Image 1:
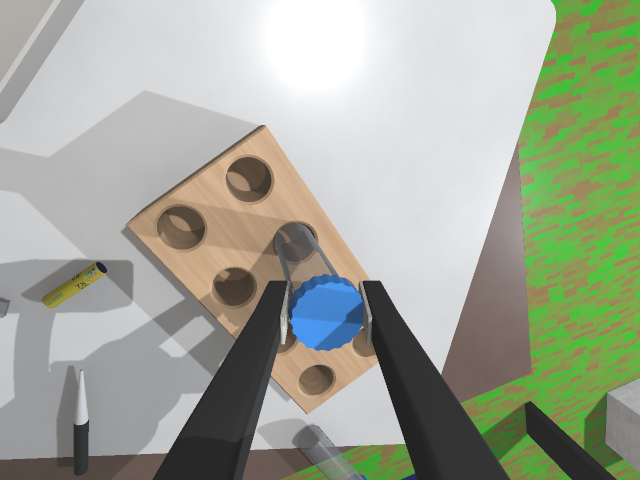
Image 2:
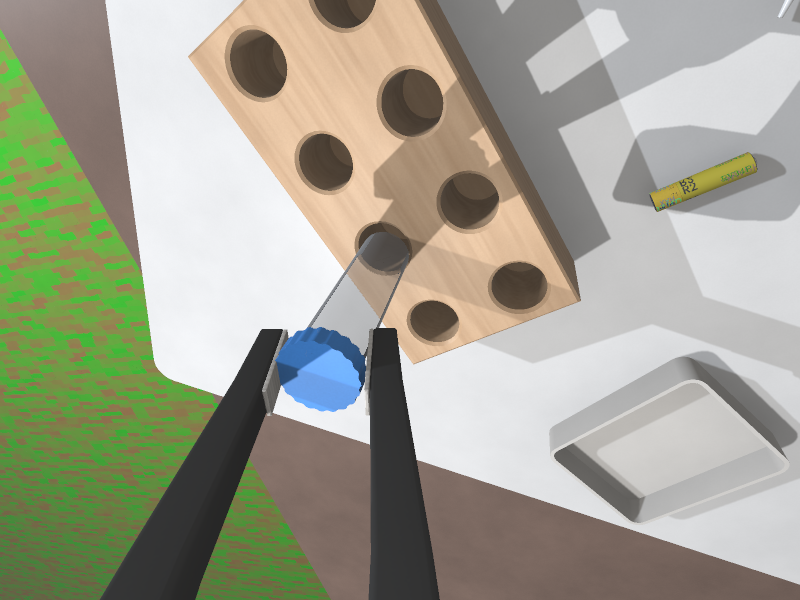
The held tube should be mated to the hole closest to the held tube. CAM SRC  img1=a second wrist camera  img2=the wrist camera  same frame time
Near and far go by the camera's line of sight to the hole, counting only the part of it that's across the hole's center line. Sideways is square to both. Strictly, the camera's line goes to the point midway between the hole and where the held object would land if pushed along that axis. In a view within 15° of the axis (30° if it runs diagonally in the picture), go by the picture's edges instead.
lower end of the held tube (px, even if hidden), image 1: (293, 240)
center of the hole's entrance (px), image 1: (295, 243)
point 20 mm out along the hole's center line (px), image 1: (301, 253)
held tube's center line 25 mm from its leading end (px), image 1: (299, 253)
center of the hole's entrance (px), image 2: (383, 249)
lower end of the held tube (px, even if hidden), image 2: (385, 253)
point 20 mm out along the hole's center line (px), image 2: (372, 266)
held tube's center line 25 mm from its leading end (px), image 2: (373, 275)
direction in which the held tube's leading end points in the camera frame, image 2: [0.21, -0.51, 0.84]
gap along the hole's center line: 0.4 mm
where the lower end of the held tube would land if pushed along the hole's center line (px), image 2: (385, 253)
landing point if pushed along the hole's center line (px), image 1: (293, 240)

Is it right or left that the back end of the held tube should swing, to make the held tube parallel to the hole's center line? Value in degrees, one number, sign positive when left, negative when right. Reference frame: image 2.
1

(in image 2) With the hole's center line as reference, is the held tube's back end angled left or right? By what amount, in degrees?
right, 1 deg

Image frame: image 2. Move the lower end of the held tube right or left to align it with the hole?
left

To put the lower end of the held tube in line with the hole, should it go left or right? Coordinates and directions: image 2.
left

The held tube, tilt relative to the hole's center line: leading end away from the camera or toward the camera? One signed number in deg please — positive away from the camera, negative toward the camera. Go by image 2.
1

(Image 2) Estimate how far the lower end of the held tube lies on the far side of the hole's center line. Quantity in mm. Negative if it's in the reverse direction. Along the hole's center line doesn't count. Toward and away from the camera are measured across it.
1.1

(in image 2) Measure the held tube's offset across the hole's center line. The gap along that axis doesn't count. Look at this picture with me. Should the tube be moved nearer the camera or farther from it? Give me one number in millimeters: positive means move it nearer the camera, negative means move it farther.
+1.1 mm
